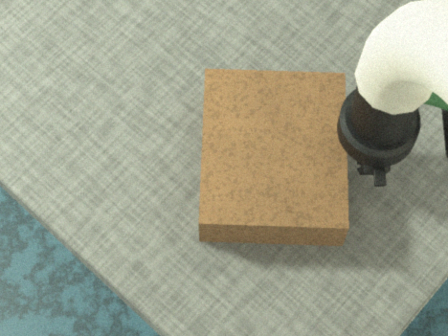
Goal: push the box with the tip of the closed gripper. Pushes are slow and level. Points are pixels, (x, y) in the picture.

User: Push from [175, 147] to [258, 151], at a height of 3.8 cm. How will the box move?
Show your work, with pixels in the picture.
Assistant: In the picture, it goes mostly right.
The center of mass is at [273, 156]. Projected to the push's height, it's at [273, 151].
The push's line passes through the center of mass.
Pushing right, through the center of mass, slides it with almost no turn.
Answer: It slides along with almost no turn.
